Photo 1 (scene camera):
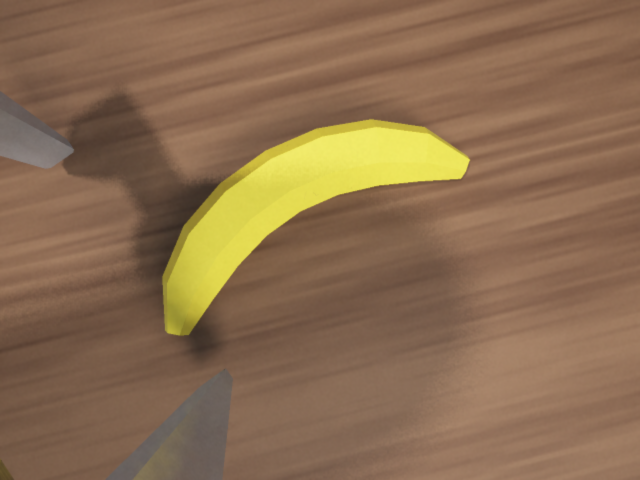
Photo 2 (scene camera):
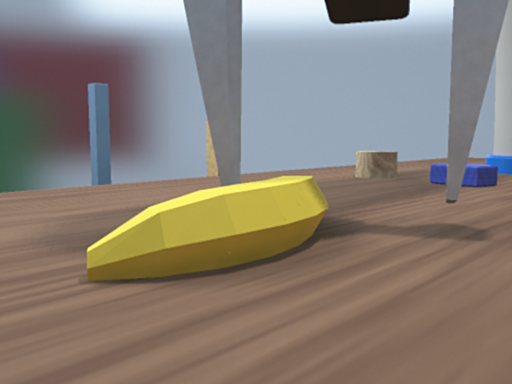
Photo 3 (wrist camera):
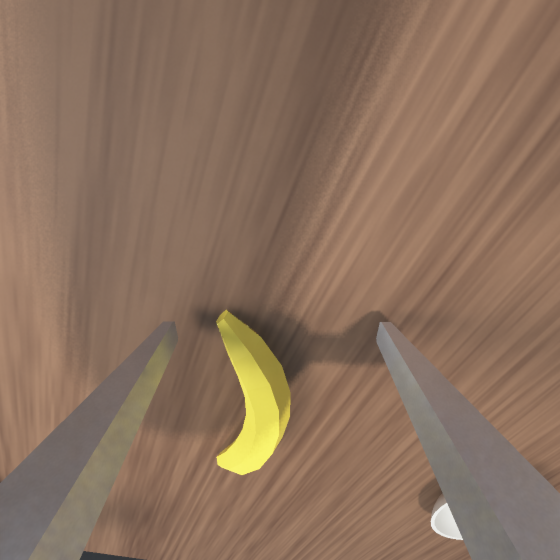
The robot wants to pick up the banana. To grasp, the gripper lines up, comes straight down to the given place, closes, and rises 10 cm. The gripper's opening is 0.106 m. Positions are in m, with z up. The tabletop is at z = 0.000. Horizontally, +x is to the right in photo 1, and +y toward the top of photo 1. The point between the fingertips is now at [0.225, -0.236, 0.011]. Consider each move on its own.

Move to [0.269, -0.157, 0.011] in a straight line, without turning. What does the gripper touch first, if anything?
The banana

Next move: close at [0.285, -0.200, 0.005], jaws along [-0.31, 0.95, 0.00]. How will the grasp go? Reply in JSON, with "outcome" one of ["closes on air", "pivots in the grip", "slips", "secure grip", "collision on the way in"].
{"outcome": "secure grip"}
